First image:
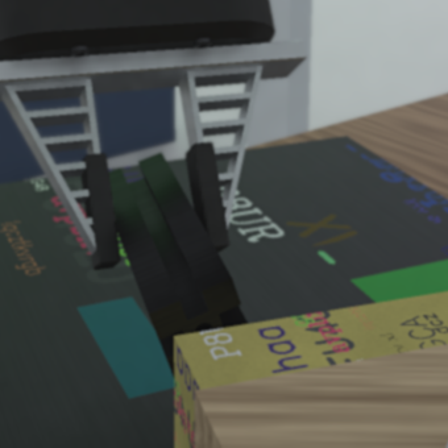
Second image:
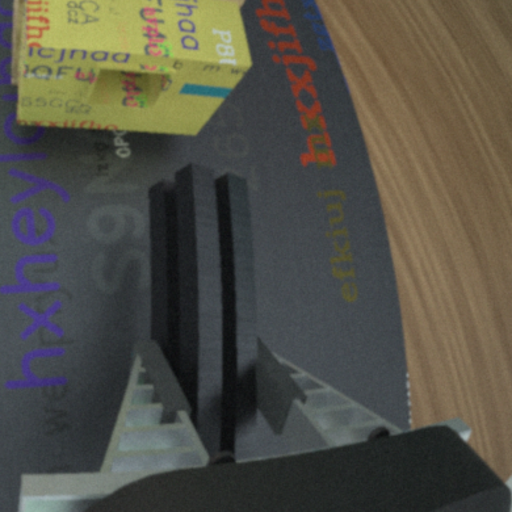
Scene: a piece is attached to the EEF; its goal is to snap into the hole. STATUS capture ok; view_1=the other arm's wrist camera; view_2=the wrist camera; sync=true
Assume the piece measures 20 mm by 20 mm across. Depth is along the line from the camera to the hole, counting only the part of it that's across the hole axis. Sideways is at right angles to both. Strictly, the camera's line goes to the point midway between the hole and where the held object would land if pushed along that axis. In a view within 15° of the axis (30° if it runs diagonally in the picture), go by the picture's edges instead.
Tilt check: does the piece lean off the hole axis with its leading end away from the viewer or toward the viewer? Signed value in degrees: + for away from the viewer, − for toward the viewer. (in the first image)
1
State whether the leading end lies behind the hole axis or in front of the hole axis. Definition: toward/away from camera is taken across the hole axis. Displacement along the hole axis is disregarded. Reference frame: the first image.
in front
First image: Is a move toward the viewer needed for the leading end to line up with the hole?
no
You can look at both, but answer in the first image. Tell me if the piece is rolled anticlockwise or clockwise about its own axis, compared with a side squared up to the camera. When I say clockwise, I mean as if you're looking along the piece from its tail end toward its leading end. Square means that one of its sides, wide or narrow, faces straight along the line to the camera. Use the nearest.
anticlockwise
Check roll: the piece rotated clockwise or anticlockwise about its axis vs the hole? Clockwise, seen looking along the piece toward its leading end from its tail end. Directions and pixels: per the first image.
clockwise
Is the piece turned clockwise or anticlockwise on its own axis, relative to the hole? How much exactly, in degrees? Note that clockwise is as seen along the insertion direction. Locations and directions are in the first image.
18 degrees clockwise
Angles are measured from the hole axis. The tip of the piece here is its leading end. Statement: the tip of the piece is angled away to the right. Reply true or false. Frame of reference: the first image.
false
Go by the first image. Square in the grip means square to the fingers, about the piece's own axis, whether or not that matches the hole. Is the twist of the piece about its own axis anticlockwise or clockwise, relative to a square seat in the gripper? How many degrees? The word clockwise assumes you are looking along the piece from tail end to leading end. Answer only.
18 degrees clockwise
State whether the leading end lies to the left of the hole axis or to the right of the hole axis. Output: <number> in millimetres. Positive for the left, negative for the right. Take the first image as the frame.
16
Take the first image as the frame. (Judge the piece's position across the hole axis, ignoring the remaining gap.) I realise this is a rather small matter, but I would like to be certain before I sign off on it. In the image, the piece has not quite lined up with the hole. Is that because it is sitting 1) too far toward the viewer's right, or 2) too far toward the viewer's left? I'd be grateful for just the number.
2
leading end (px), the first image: (203, 331)
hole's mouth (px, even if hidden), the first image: (325, 379)
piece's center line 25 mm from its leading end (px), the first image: (179, 279)
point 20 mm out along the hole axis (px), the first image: (292, 333)
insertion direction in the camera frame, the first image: [0.36, 0.25, -0.90]
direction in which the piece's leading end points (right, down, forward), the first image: [0.33, 0.29, -0.90]
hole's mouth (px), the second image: (127, 89)
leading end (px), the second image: (197, 183)
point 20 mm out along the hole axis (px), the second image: (132, 152)
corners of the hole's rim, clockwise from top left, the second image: (100, 68), (171, 74), (151, 108), (87, 103)
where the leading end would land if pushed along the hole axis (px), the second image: (187, 95)
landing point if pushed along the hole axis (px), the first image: (240, 396)
